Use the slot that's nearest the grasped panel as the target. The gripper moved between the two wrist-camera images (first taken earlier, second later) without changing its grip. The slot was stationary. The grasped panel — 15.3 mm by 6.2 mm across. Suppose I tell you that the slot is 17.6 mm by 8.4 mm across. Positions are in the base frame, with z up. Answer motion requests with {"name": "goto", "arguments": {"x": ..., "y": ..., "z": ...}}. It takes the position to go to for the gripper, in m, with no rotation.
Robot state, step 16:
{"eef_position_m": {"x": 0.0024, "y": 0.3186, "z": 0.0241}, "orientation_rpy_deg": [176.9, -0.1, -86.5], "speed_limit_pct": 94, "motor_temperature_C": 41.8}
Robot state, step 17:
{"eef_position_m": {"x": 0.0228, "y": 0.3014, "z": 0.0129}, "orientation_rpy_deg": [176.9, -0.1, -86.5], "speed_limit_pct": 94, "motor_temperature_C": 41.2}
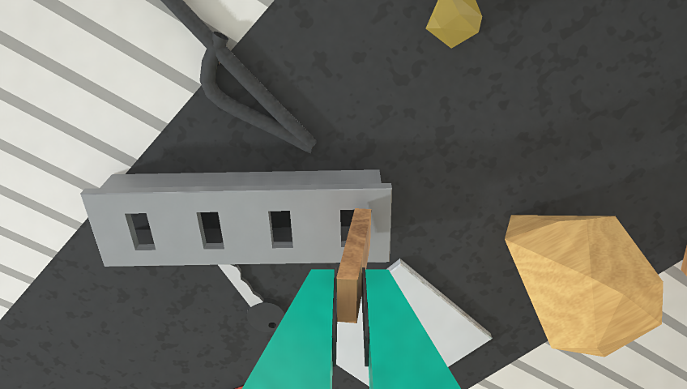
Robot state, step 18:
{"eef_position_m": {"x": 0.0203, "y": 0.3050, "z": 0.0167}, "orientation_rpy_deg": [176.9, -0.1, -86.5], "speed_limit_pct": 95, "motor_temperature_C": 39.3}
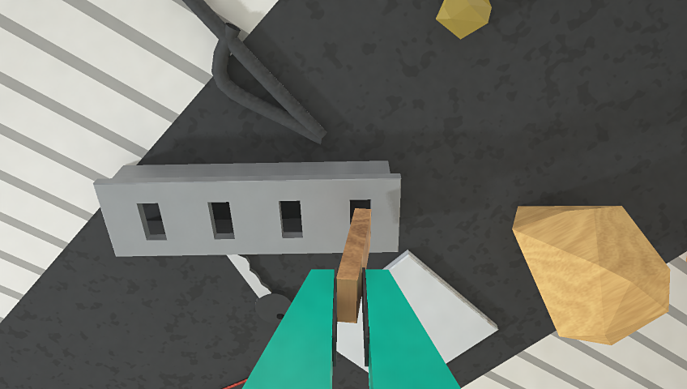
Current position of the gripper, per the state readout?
{"x": 0.0203, "y": 0.3050, "z": 0.0167}

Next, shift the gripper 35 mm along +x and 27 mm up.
{"name": "goto", "arguments": {"x": 0.0553, "y": 0.3050, "z": 0.0437}}
